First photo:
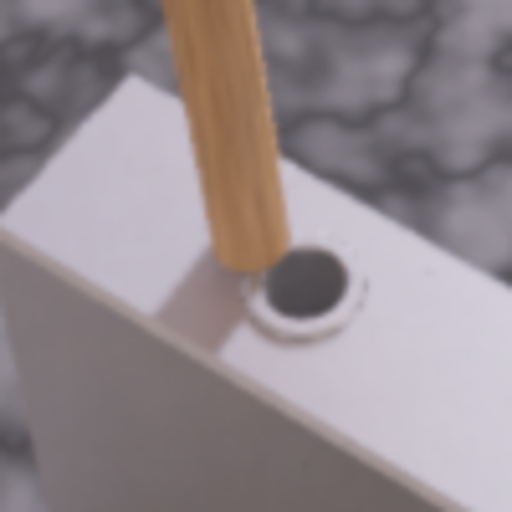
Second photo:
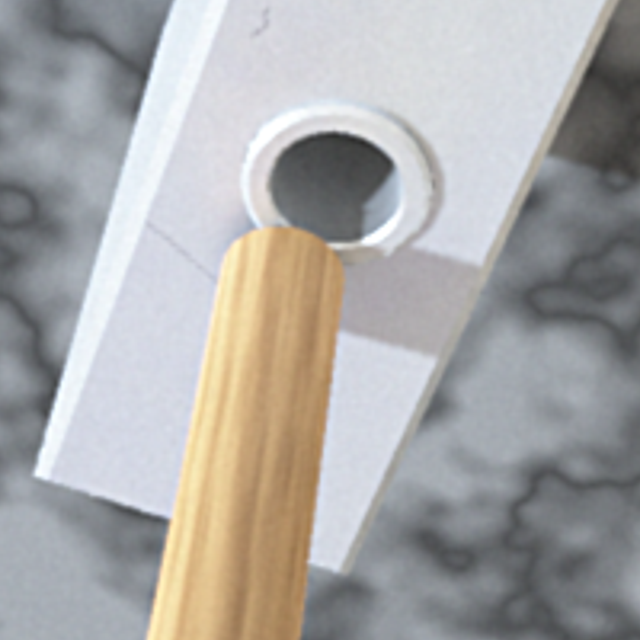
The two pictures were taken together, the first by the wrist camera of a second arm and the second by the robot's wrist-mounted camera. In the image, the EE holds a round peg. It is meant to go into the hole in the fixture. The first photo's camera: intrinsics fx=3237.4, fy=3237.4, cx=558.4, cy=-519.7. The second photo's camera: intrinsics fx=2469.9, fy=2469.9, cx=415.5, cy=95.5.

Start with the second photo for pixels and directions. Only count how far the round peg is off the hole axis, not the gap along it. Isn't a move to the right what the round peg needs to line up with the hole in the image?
Yes
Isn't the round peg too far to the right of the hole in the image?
No
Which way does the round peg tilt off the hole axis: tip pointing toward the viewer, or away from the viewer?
toward
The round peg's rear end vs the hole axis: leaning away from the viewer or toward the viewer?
away
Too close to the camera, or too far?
Too far.
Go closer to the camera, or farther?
Closer.
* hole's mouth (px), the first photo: (304, 282)
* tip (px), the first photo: (251, 238)
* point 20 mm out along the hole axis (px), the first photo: (289, 152)
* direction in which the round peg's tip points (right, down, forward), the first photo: [0.04, 0.74, 0.67]
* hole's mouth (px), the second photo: (336, 190)
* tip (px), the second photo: (283, 277)
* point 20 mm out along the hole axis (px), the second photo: (305, 394)
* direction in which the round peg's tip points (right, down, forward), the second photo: [0.05, -0.53, 0.84]
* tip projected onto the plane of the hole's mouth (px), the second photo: (283, 274)
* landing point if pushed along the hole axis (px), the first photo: (251, 239)
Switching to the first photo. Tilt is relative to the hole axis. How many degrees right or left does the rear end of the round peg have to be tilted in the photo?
1.7° right.
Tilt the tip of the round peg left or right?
Left
